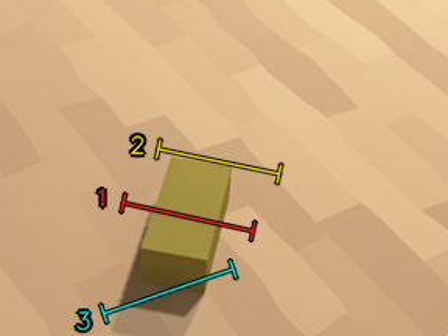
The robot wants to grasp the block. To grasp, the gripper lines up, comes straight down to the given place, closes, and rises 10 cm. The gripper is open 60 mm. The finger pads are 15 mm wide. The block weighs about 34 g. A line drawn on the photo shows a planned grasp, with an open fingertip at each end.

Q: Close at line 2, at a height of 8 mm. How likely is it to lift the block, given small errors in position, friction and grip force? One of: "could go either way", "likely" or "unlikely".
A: unlikely
